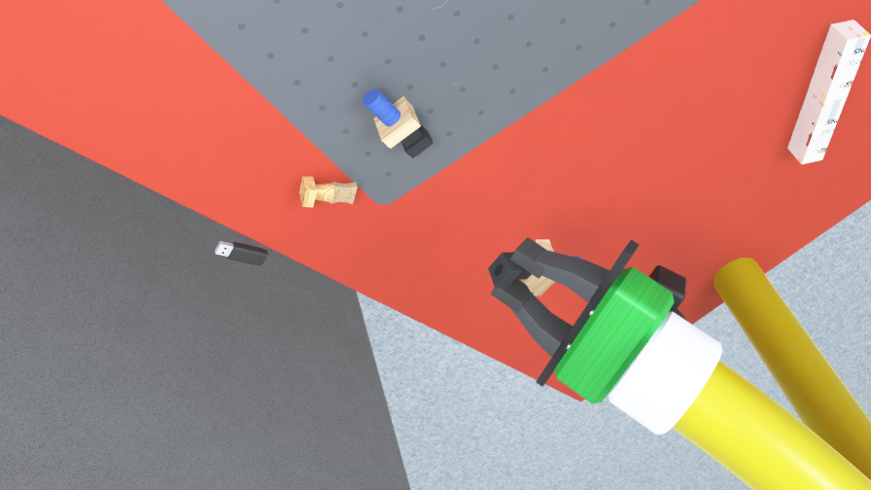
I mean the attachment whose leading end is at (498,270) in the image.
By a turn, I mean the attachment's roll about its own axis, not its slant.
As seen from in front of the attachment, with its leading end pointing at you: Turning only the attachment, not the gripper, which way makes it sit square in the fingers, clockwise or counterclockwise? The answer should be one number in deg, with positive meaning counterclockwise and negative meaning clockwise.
13
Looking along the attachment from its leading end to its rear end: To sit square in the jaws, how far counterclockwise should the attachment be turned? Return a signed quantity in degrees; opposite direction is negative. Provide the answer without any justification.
13
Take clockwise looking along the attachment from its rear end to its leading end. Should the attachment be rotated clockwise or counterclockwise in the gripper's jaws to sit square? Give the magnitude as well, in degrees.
Clockwise, 13°
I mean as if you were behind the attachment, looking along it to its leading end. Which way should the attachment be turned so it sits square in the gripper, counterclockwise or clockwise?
Clockwise
